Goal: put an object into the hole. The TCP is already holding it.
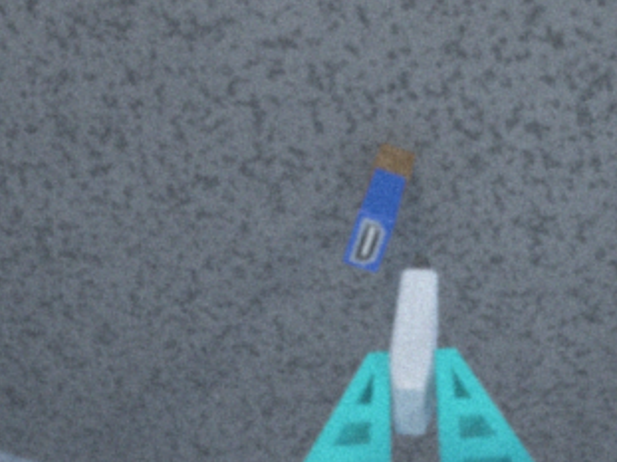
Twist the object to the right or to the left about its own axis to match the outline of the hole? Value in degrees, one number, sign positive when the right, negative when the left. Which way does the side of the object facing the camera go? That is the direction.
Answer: 19
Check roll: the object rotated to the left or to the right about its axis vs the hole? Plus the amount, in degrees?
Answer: 19° left
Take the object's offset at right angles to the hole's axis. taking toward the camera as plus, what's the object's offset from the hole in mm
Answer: +5.1 mm
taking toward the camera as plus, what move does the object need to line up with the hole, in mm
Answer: -5.1 mm
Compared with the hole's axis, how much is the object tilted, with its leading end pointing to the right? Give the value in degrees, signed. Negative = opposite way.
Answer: -1
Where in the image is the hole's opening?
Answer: [368, 243]
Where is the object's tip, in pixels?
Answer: [422, 274]
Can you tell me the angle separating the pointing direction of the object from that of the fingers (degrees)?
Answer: 7
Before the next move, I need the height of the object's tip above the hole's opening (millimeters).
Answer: 14.3
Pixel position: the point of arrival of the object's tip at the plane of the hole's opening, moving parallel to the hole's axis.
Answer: [427, 242]
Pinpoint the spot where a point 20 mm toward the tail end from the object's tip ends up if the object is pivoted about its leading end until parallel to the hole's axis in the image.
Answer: [414, 333]
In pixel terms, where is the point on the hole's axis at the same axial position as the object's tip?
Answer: [357, 275]
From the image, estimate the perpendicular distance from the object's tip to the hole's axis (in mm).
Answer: 18.1
